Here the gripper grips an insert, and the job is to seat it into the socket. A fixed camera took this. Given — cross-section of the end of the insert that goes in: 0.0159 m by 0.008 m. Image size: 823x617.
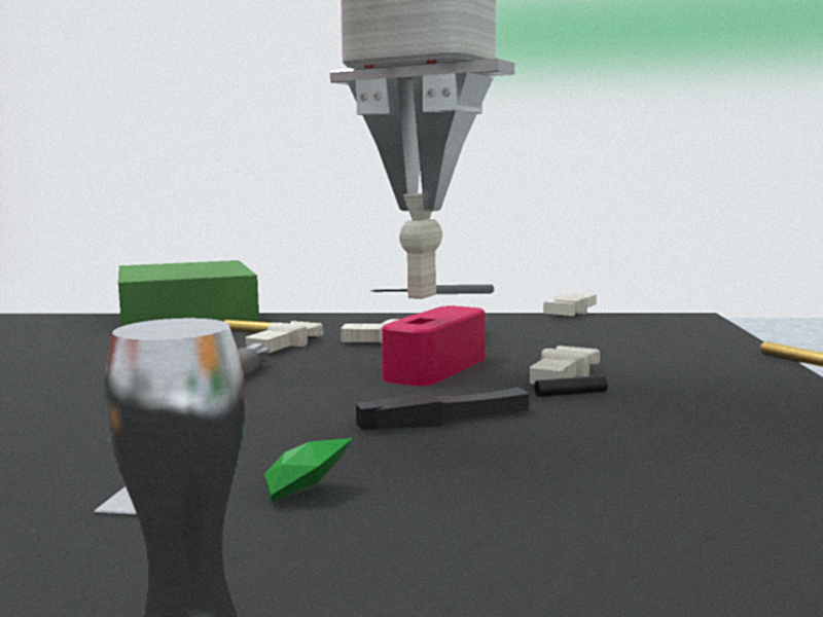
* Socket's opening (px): (420,320)
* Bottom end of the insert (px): (422,296)
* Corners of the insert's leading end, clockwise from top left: (408,298), (422,294), (435,295), (421,299)
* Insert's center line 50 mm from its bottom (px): (420,199)
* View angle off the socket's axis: 80 degrees
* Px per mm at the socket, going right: 1.9
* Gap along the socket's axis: 12.6 mm
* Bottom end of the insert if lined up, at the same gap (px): (420,296)
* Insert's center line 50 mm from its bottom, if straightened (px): (421,199)
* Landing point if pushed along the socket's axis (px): (422,320)
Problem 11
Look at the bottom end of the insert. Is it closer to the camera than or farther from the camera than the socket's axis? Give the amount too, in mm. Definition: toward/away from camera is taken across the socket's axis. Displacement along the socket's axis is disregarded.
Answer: Unclear from this view: somewhere between 5.0 mm closer and 8.0 mm farther. A closer look or another angle would help.
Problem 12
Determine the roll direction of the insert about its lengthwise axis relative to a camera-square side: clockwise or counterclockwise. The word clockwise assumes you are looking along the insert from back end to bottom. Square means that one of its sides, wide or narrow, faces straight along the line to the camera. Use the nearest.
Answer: Clockwise
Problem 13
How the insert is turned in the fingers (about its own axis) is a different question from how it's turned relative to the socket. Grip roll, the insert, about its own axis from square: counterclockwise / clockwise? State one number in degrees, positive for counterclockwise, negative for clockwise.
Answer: 0
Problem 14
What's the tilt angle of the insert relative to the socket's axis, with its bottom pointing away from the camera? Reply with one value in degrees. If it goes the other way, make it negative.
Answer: 0
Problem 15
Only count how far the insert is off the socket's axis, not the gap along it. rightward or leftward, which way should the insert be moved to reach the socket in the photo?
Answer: leftward
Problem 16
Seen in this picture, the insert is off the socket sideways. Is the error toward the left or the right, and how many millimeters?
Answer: Toward the right, 0.9 mm
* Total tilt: 0 degrees
